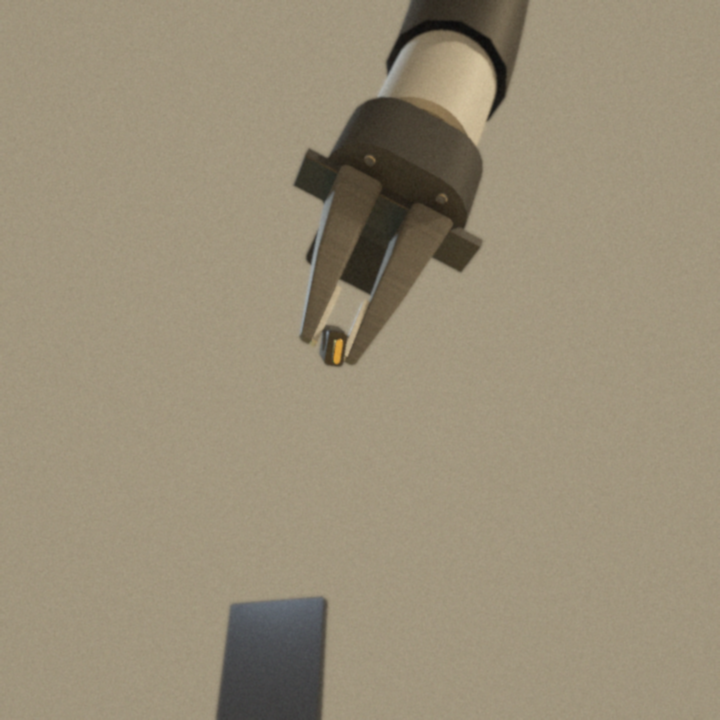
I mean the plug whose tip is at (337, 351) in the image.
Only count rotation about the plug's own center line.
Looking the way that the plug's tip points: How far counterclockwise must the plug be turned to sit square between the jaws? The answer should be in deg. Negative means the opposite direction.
18
